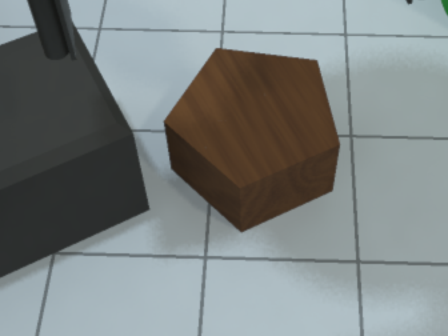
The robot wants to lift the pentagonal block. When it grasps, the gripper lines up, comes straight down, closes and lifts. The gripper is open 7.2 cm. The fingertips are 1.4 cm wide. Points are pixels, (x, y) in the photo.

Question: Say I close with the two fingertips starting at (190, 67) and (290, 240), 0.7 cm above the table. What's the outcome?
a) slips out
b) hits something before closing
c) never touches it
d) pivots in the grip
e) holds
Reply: e
